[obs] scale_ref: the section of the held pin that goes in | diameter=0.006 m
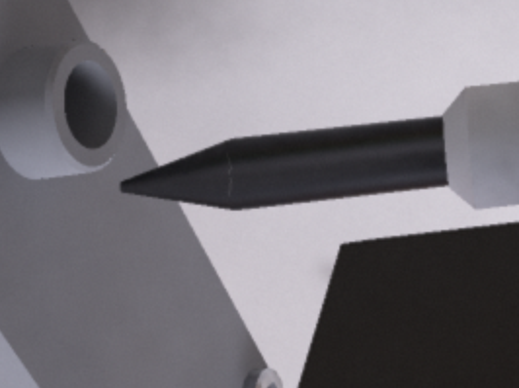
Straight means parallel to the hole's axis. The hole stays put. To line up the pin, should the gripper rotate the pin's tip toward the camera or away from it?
Rotate the tip 17° away from the camera.
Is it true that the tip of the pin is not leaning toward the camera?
No
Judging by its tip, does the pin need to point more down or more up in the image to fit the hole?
down
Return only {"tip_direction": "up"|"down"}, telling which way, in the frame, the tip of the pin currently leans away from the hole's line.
{"tip_direction": "up"}
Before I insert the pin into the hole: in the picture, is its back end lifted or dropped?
Dropped
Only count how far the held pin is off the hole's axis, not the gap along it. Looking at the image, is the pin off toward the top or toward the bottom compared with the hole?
It's off toward the bottom of the image.
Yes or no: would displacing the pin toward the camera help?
No
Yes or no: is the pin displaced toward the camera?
Yes
